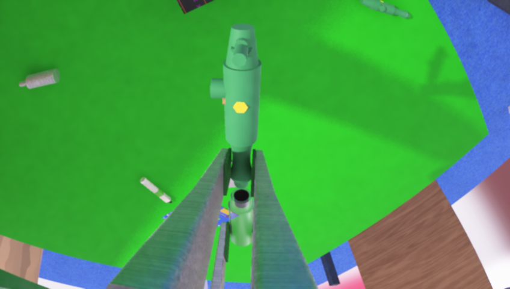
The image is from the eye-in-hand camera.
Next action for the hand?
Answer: It's lined up and straight, so push it straight in.
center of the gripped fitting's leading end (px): [241, 183]
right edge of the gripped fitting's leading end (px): [248, 183]
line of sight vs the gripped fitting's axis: 41 deg
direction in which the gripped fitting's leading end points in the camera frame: [-0.03, 0.75, 0.66]
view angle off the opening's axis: 39 deg
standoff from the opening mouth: 0.0088 m
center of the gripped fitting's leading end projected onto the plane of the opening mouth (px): [241, 195]
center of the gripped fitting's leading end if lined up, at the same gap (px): [241, 183]
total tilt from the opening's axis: 1 deg
